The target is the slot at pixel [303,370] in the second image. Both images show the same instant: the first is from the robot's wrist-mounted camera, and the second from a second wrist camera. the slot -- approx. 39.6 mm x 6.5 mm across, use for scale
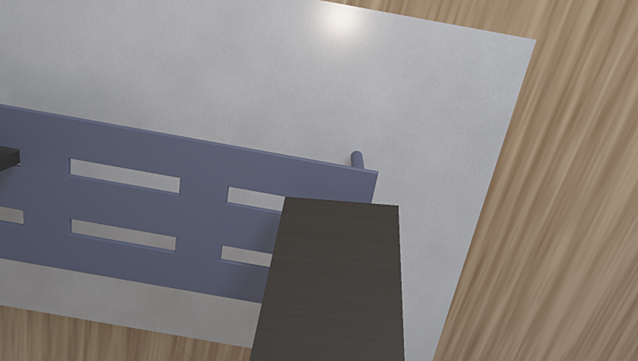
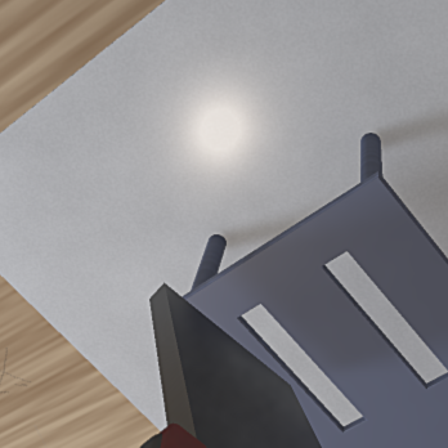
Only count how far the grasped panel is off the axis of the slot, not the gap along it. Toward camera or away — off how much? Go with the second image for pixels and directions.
8.8 mm toward the camera.
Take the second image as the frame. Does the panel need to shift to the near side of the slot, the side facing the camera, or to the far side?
far
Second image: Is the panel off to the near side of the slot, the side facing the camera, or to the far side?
near
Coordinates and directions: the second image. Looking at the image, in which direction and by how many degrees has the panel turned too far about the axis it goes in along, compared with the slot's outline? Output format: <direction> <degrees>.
counterclockwise 7
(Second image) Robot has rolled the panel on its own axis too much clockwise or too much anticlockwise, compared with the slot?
anticlockwise
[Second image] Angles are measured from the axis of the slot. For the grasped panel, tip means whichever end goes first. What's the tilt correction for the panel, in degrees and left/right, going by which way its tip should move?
15° right
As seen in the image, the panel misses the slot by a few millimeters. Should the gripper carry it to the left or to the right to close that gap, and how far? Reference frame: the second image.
To the right, 18.9 mm
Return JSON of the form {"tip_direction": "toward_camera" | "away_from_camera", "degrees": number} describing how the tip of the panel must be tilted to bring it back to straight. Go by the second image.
{"tip_direction": "toward_camera", "degrees": 18}
